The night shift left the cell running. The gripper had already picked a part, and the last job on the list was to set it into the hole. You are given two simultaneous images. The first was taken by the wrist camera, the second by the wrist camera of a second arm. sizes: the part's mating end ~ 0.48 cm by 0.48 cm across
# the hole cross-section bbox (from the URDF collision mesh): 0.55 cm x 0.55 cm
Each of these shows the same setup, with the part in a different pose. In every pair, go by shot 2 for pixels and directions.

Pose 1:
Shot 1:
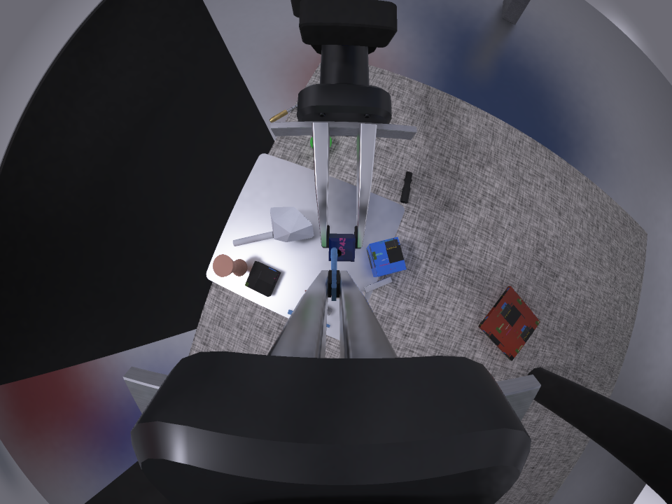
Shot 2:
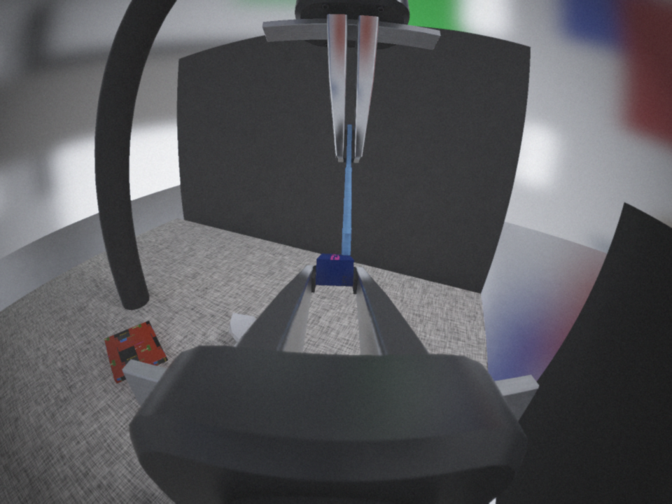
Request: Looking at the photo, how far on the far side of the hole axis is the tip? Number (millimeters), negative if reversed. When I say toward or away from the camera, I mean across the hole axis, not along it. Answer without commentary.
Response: -2.1
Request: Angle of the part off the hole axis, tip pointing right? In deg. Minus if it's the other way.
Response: 0
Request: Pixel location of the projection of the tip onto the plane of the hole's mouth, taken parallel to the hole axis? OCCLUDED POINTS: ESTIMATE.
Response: [345, 255]

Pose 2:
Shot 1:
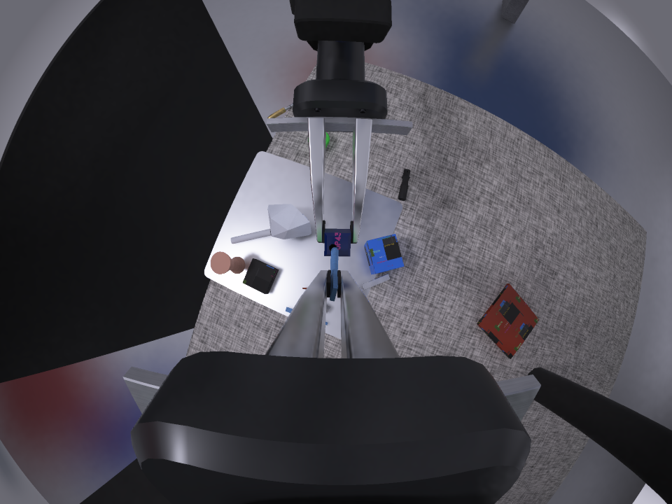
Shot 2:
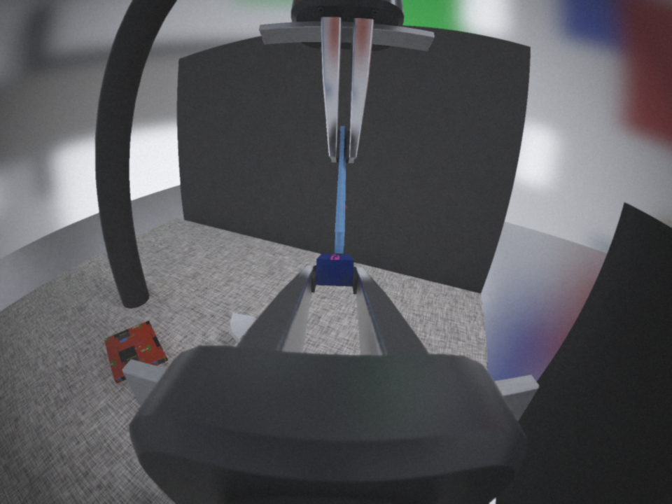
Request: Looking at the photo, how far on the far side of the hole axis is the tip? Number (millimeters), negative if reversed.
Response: +1.4
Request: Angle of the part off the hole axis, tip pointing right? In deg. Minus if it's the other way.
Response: 0
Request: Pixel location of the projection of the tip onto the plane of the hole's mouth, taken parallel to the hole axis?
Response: [339, 254]

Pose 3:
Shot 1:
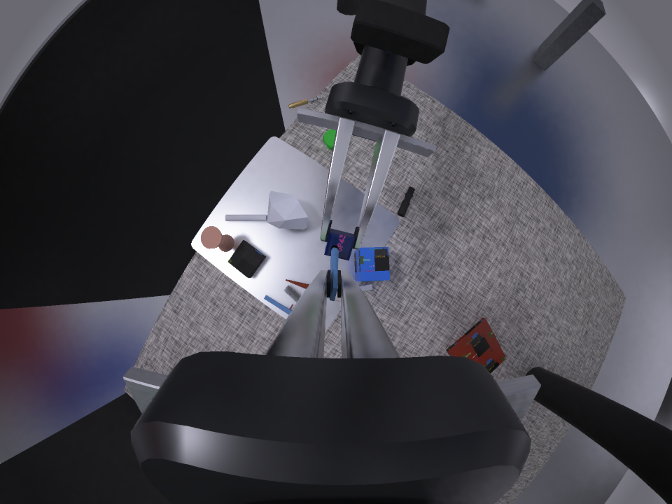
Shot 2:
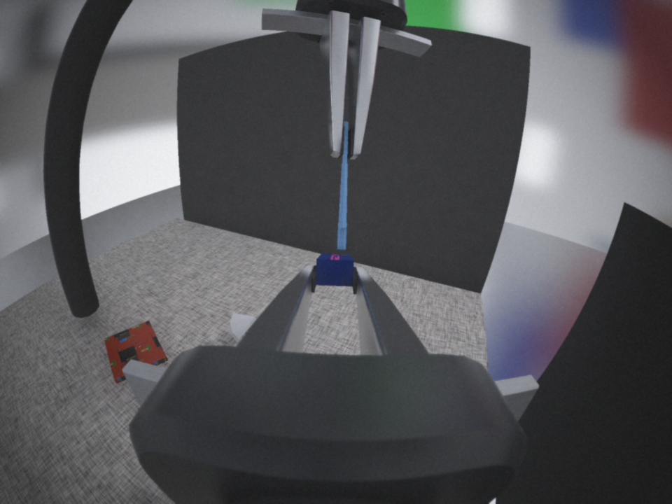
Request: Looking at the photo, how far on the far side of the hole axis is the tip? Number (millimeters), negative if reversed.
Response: +0.2
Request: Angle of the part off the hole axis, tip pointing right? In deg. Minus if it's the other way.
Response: 0
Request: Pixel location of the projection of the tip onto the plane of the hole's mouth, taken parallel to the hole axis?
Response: [341, 254]

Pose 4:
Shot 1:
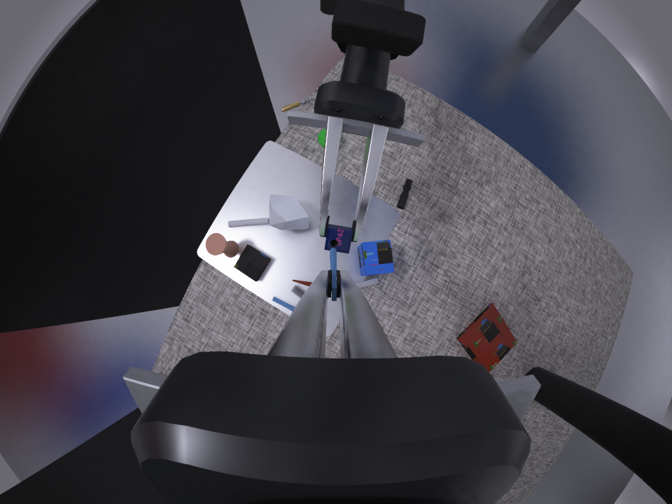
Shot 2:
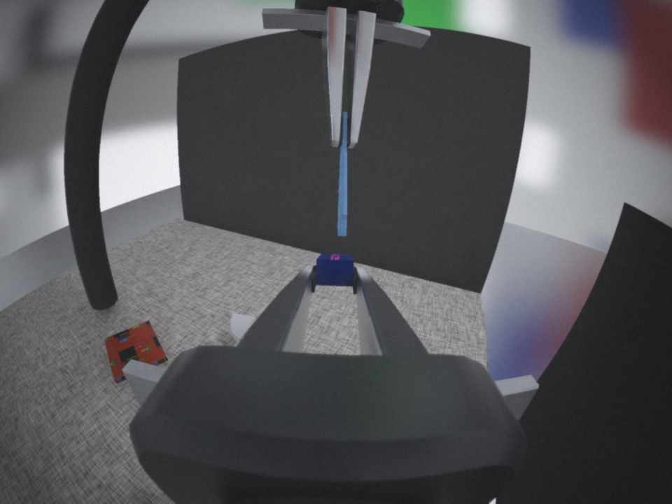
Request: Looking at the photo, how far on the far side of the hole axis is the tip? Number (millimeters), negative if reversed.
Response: +3.0
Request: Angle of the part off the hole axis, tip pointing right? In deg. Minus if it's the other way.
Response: +1
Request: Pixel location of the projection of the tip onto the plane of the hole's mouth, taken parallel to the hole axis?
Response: [341, 254]
